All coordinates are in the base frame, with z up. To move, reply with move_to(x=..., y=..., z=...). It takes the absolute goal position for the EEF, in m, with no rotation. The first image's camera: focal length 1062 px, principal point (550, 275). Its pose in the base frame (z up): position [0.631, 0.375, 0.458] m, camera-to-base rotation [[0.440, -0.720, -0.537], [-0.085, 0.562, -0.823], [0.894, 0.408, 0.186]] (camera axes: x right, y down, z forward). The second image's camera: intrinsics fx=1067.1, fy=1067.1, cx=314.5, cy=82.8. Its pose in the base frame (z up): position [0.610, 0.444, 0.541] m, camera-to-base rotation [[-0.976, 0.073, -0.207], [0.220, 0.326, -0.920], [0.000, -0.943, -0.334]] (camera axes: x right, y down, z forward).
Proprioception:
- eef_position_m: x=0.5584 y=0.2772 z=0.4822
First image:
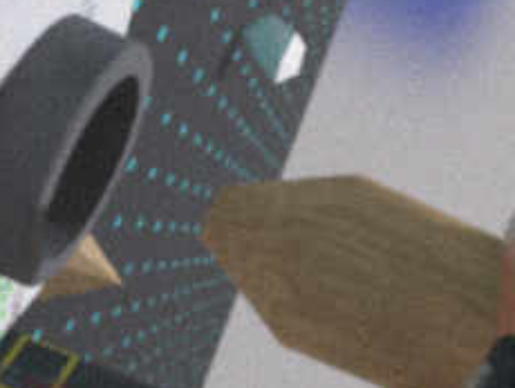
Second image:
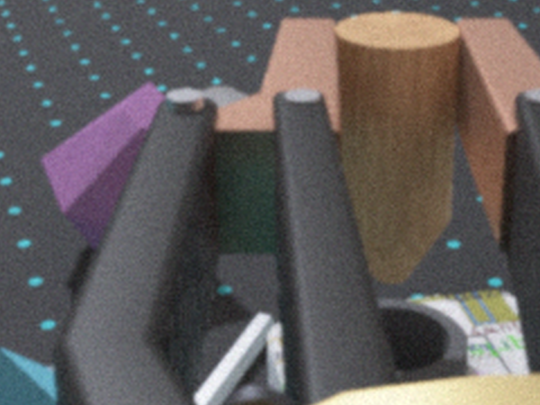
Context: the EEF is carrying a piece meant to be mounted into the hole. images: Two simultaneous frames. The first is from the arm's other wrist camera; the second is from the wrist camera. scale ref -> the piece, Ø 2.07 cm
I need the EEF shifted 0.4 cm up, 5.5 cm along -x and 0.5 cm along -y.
move_to(x=0.5034, y=0.2722, z=0.4862)
